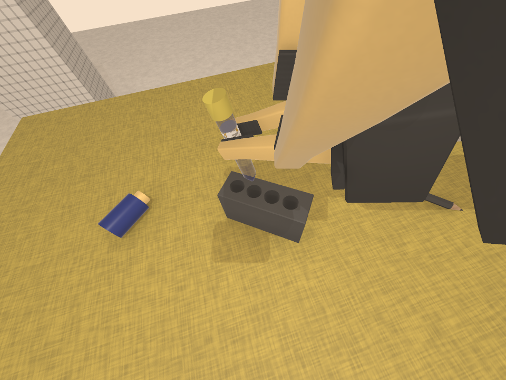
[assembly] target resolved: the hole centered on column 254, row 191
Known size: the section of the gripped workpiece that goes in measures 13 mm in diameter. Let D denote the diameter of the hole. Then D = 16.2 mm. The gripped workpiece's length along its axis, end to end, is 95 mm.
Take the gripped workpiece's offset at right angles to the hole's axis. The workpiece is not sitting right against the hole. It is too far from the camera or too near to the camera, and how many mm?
Too far from the camera, by 8 mm.
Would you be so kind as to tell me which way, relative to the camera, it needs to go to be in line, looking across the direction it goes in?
Toward the camera
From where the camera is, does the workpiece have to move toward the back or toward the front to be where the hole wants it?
front
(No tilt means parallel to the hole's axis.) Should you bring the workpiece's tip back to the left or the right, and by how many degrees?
The left, 10°
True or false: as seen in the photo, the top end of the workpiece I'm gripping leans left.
True
